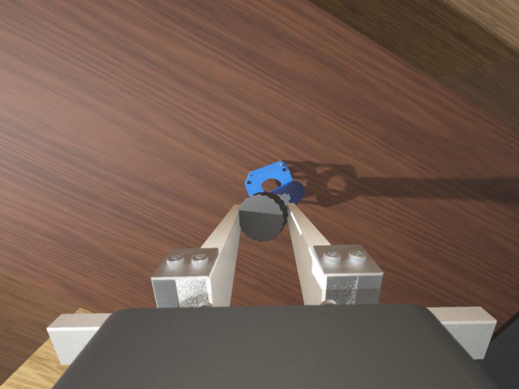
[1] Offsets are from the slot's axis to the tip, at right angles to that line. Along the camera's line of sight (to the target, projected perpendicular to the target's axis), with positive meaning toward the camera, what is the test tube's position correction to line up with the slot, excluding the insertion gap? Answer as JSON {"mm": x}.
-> {"mm": 6.6}
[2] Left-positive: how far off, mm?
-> -24.5 mm
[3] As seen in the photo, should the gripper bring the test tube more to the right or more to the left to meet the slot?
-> It should bring it more to the left.
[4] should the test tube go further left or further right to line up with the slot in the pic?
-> further left
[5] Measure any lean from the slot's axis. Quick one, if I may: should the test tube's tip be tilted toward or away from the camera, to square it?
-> Toward
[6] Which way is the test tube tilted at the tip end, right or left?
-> Right
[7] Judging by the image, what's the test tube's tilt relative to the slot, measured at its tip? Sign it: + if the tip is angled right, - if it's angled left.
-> 14°
